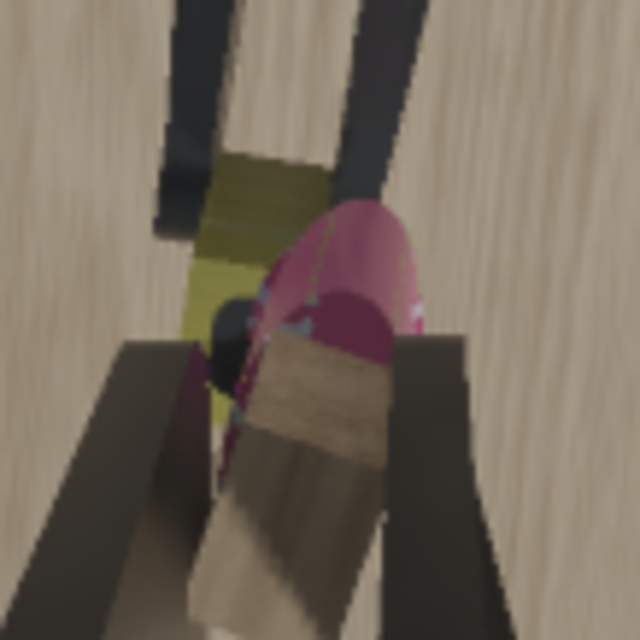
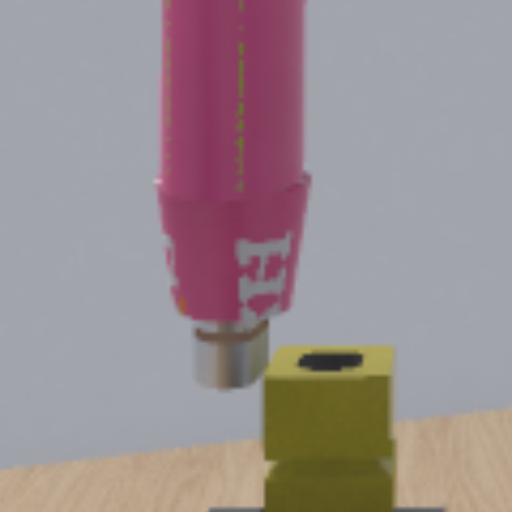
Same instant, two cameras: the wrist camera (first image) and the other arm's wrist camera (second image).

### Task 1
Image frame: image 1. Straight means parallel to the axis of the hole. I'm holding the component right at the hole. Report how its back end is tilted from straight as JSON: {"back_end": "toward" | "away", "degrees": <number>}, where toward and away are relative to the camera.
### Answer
{"back_end": "toward", "degrees": 7}
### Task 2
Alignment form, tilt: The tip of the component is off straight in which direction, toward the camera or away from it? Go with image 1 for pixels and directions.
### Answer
The tip is off straight by 7° away from the camera.
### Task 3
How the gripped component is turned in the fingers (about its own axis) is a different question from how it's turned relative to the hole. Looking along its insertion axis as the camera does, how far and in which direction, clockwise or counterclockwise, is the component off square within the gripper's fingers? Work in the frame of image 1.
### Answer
It's 20° clockwise off square in the fingers.
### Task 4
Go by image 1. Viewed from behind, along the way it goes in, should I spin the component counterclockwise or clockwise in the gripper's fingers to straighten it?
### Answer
counterclockwise
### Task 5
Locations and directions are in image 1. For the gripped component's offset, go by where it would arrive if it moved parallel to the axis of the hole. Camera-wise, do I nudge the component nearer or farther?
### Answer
farther
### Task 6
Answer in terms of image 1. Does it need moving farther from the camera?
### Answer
Yes.
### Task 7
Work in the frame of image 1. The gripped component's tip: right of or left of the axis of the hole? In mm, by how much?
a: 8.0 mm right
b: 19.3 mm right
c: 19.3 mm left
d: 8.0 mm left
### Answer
a
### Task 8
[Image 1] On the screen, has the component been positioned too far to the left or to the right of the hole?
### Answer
It has been positioned too far to the right.
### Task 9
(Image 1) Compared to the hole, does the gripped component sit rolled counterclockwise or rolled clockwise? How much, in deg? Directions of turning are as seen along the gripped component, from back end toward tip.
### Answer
Clockwise, 10°
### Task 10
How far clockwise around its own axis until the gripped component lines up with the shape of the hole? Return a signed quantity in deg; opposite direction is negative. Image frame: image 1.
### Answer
-10
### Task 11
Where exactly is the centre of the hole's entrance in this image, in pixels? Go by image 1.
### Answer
[243, 347]
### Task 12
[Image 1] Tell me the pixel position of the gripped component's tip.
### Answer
[350, 261]
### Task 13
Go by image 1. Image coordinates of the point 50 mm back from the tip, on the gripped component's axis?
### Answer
[297, 491]
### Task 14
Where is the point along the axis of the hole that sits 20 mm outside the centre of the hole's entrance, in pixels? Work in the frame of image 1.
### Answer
[220, 463]
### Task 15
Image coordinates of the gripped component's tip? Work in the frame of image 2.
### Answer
[231, 373]
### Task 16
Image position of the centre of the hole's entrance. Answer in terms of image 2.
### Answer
[330, 360]
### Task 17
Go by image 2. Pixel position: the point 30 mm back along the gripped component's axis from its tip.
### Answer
[235, 26]
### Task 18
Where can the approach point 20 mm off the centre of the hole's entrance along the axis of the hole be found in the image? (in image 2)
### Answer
[325, 141]
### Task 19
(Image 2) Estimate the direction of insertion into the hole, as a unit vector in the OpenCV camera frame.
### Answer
[0.02, 1.00, -0.06]
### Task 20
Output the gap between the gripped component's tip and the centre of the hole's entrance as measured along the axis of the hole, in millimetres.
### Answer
0.8 mm
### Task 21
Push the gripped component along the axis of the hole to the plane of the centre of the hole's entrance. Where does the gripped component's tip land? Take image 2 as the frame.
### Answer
[231, 383]
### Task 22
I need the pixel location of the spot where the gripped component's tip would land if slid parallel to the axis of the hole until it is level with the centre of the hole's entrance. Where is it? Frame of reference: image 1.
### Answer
[350, 257]
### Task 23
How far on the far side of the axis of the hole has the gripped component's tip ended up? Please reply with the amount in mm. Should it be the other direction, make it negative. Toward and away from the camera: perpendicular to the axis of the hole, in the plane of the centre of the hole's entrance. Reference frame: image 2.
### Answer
-8.6
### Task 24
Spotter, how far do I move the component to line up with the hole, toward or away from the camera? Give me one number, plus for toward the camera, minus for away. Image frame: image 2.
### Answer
-8.6 mm
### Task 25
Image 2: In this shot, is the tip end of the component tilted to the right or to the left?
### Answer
It's tilted to the left.
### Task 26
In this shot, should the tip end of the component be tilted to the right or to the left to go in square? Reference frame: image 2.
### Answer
It should be tilted to the right.
